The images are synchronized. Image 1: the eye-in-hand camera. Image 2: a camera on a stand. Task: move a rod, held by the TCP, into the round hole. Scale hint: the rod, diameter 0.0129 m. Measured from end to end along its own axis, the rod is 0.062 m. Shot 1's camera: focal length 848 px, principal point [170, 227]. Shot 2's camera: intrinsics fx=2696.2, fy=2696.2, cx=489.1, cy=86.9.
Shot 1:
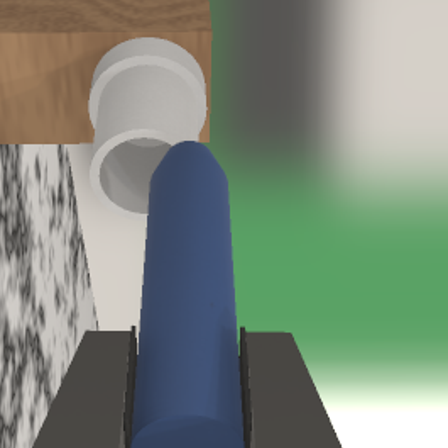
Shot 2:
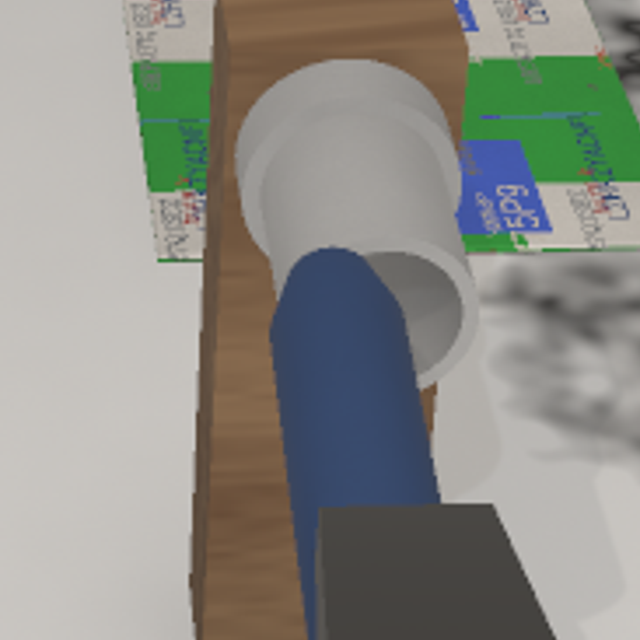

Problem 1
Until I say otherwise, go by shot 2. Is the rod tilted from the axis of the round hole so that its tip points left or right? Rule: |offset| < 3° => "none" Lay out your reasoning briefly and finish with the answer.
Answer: Tip at [330, 283]
30 mm back along its center line: [362, 481]
If it were straight, that would be at [369, 475]
The difference has a component of 8.7 px left
At about 11.45 px/mm, that's 8.7 / 11.45 = 0.8 mm
Its tail end leans asin(0.8 / 30) = 2° that way, so its tip points right
Final answer: none
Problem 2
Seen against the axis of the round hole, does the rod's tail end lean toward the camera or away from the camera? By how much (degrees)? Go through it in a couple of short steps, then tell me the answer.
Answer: Tip at [330, 283]
30 mm back along its center line: [362, 481]
If it were straight, that would be at [369, 475]
The difference has a component of 4.3 px away from the camera
At about 8.96 px/mm, that's 4.3 / 8.96 = 0.5 mm
Its tail end leans asin(0.5 / 30) = 1° that way, so its tip points toward the camera
Final answer: Away, 1°
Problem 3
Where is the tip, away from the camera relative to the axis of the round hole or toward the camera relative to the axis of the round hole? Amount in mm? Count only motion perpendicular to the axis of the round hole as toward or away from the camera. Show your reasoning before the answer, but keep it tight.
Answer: Shot 2: tip at [330, 283], round hole at [382, 319]
Shot 1: tip at [189, 162], round hole at [144, 176]
Let g be the gap along the axis, d the offset away from shot 2's camera, and s the offset to the right in shot 2
s ≈ -4.2 mm
In shot 2 it looks -4.6 mm out along the axis: 0.58 g + 0.81 d + 0.01 s = -4.6
In shot 1 it looks 7.5 mm across the axis (right is positive): -0.95 d + 0.3 s = 7.5
Solving: g = 5.0 mm, d = -9.2 mm
Final answer: Toward, 9.2 mm
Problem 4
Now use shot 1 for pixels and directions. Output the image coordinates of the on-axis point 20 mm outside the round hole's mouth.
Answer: [142, 246]
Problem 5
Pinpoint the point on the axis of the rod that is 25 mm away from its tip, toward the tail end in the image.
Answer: [188, 252]
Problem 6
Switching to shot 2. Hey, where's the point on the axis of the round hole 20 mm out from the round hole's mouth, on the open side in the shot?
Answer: [410, 441]
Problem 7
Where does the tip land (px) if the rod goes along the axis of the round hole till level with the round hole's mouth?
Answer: [324, 255]
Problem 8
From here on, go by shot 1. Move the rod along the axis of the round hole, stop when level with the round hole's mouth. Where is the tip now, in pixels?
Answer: [188, 146]
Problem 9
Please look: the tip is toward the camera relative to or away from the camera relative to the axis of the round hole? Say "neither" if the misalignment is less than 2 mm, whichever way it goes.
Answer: Toward
